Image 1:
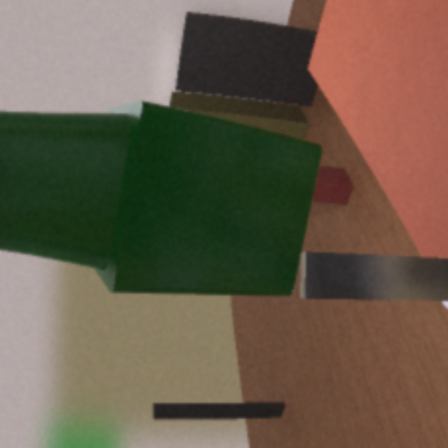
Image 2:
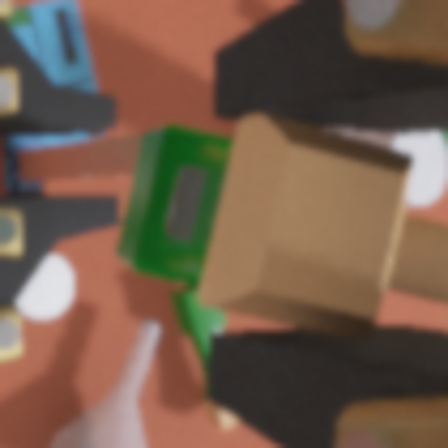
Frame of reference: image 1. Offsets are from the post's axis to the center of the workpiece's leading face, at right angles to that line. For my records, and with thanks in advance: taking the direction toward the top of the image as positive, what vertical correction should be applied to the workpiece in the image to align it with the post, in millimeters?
-7 mm

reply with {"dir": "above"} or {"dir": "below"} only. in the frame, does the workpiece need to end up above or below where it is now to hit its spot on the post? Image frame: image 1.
{"dir": "below"}

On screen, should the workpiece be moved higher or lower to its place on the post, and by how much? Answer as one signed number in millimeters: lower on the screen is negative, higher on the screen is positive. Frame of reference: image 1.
-7 mm

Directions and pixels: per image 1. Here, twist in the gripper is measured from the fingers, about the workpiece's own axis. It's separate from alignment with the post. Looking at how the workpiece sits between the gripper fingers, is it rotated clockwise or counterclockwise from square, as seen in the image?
Clockwise

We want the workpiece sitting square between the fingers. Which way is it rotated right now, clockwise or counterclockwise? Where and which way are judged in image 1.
Right now it's rotated clockwise, by 12°.

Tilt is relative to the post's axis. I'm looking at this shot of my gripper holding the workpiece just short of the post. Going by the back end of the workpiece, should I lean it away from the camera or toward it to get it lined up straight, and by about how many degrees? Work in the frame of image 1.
Away from the camera, 26°

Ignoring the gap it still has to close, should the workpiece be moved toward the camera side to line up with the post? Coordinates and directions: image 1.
No

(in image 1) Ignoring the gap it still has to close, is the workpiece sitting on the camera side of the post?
Yes

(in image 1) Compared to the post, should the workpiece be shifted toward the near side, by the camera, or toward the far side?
Toward the far side, 1 mm.

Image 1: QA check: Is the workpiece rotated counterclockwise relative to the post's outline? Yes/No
No

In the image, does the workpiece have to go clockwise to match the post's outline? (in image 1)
No.

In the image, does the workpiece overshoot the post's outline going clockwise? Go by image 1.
Yes.

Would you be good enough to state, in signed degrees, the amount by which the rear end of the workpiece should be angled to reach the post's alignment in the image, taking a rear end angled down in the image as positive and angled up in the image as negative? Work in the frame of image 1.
+3°

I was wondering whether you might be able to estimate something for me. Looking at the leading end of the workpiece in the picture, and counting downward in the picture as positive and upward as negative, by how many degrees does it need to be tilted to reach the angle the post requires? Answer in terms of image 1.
-3°

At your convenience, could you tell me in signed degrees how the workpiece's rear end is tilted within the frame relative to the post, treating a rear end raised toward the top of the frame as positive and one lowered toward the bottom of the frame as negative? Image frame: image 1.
+3°
